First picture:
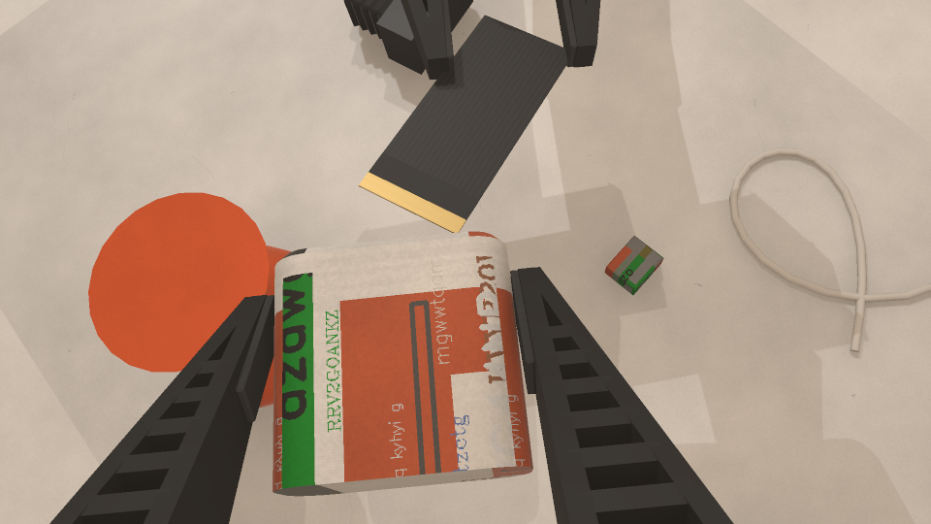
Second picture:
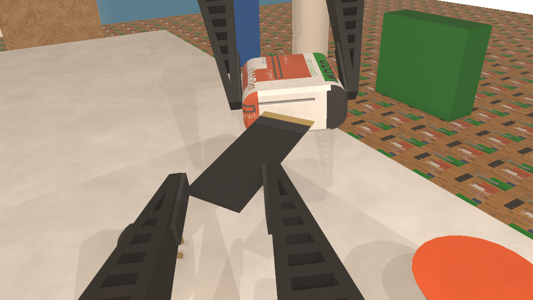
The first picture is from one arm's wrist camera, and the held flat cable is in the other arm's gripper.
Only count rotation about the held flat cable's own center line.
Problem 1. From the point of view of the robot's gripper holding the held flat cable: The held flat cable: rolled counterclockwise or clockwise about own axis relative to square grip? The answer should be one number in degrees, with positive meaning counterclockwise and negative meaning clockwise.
2
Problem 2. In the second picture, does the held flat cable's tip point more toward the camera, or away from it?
Away
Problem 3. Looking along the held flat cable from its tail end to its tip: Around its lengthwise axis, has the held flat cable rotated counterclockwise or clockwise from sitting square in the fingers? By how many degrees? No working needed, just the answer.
2 deg counterclockwise
